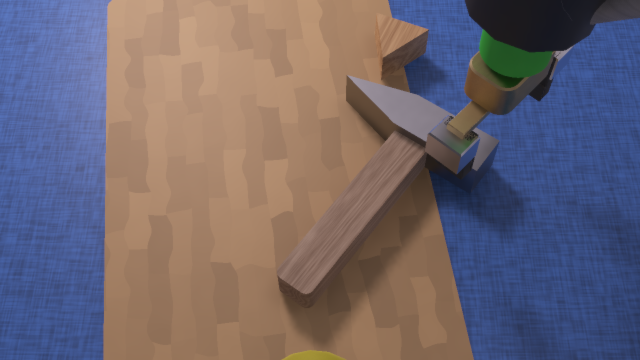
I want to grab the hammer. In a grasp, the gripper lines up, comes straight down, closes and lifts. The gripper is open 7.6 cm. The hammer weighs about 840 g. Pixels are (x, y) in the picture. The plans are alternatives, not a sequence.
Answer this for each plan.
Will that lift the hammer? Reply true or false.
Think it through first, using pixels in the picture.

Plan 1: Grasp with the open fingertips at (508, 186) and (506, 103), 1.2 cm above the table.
Way in: clear.
The fingers overlap it by 2.0 cm from their tips.
They only catch its edge, so the first finger pushes it aside.
Answer: false

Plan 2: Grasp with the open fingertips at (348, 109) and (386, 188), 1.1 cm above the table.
Way in: a finger hits the hammer at (359, 87).
Answer: false
